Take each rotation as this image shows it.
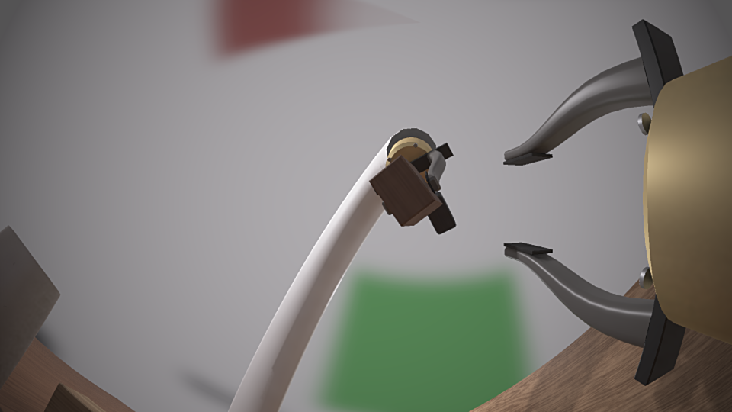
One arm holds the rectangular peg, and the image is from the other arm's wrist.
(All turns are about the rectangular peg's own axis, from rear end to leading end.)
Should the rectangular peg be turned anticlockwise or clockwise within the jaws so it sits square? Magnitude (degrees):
11° clockwise
